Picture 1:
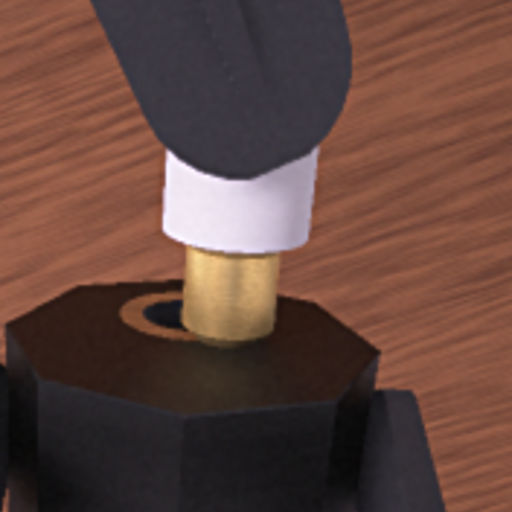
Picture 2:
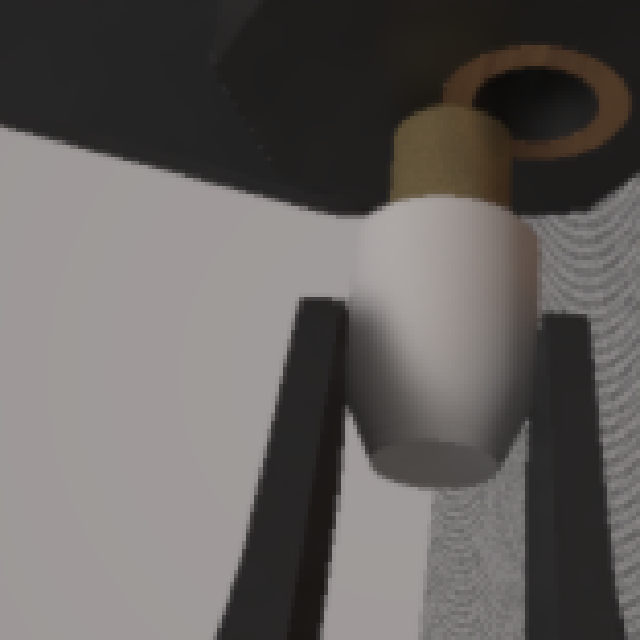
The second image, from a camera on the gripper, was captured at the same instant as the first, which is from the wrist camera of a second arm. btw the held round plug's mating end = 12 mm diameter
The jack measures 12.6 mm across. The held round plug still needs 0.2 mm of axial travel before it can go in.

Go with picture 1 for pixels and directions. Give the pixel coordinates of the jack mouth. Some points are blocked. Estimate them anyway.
(188, 315)
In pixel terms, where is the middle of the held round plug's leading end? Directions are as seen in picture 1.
(226, 336)
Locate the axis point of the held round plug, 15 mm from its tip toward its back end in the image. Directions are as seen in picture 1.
(236, 223)
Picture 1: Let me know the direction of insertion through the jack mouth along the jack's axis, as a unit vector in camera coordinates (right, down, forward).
[-0.05, 0.90, 0.44]
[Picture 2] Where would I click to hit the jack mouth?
(535, 105)
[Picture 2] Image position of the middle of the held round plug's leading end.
(454, 128)
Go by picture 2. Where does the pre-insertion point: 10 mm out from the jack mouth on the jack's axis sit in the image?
(532, 191)
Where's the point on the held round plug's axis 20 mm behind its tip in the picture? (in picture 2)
(444, 301)
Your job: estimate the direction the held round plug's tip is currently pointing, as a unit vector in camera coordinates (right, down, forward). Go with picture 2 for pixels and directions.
[0.06, -0.90, 0.43]
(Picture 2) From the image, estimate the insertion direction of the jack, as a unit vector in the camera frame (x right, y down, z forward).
[0.07, -0.90, 0.43]
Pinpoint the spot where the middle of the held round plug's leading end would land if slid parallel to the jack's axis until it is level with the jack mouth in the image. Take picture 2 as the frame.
(454, 126)
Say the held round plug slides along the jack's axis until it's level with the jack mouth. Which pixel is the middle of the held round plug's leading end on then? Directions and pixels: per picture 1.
(226, 337)
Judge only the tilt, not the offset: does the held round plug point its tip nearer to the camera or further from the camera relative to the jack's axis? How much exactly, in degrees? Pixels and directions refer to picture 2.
0°
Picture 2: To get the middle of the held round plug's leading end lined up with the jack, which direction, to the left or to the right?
right
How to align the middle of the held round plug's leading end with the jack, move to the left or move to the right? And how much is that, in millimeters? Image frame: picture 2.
right, 8.1 mm
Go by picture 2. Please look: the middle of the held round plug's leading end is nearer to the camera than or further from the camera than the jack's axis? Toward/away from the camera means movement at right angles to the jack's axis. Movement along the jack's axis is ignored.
further
